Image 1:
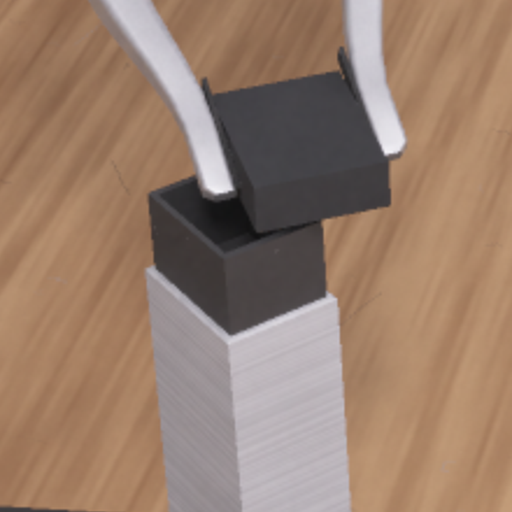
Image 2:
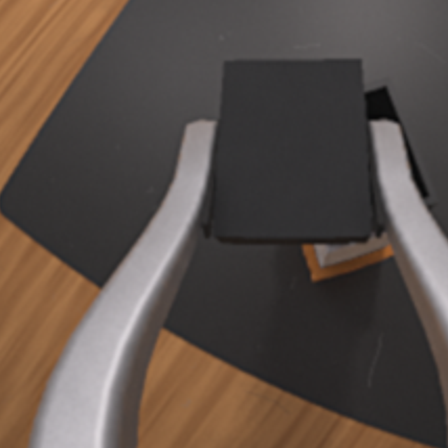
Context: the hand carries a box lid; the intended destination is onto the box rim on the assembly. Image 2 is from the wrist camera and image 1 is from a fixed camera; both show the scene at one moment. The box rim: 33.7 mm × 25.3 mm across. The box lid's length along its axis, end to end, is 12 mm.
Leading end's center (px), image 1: (300, 172)
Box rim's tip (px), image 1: (234, 206)
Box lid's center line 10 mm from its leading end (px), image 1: (298, 135)
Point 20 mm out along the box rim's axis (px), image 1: (227, 130)
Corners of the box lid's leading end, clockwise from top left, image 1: (212, 139), (341, 114), (390, 206), (256, 234)
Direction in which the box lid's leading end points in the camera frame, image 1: [0.01, 0.86, 0.52]
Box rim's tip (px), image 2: (364, 154)
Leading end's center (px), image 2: (294, 160)
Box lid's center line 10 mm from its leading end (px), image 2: (292, 147)
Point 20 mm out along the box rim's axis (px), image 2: (373, 128)
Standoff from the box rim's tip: 4 mm
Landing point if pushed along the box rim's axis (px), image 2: (294, 164)
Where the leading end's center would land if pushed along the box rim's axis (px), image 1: (301, 187)
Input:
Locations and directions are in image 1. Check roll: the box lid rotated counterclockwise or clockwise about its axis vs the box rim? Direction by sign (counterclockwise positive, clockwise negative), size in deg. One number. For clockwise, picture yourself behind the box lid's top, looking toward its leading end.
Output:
-16
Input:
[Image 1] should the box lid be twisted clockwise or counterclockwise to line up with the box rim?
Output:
counterclockwise
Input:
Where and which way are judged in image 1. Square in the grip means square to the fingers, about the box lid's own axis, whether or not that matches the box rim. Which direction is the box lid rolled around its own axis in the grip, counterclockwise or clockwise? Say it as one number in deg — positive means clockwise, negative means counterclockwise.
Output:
0
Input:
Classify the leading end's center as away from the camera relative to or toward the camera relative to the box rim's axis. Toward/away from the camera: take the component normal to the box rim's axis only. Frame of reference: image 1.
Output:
Away
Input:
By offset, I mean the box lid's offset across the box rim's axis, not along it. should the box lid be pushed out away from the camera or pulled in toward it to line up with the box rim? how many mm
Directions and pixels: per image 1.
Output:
pulled in toward the camera, 6 mm
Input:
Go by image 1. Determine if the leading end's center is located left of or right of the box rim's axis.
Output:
Right
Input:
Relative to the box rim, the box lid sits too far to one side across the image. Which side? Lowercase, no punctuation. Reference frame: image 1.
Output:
right
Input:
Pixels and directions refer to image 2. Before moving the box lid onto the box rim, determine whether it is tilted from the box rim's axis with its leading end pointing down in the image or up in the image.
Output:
Down
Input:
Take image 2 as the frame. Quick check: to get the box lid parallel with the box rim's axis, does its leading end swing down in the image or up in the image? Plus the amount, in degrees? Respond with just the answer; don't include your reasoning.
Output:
Up, 2°
